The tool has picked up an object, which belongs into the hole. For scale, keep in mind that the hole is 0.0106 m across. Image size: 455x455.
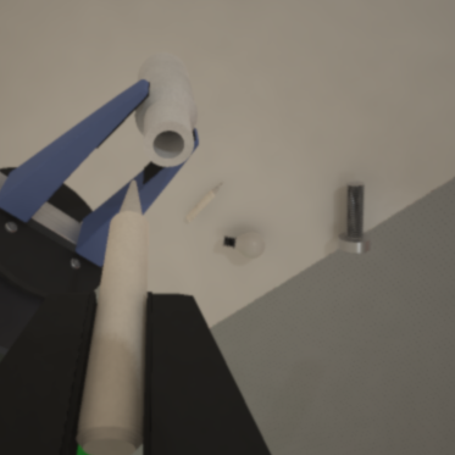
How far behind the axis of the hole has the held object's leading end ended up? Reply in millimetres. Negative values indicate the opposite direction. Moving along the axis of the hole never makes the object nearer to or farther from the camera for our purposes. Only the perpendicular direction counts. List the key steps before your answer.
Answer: Tip at [133, 182], hole at [168, 145]
Gap along the axis ≈ 29.1 mm
Pushed straight in, it lands at [136, 131]
Its miss has a component of 13.7 px toward the viewer
Scale that way ≈ 2.73 px/mm
Offset = 13.7 / 2.73 = 5.0 mm
=> -5.0
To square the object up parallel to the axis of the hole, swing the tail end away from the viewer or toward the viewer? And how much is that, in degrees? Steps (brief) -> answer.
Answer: If it were straight, the object would be seen about 34° from end-on
It's seen about 33° from end-on
Its tail end leans 34 - 33 = 1° toward the viewer, so its tip points away from the viewer
=> away, 1 deg
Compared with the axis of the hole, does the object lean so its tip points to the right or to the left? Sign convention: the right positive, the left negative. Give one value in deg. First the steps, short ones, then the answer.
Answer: Tip at [133, 182]
50 mm back along its center line: [117, 360]
If it were straight, that would be at [122, 364]
The difference has a component of 4.4 px to the left
At about 6.5 px/mm, that's 4.4 / 6.5 = 0.7 mm
Its tail end leans asin(0.7 / 50) = 1° that way, so its tip points to the right
=> +1
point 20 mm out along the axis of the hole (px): [171, 178]
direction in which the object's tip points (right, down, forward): [-0.01, -0.62, 0.79]
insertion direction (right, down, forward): [-0.02, -0.64, 0.77]
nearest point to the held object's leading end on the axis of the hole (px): [173, 196]
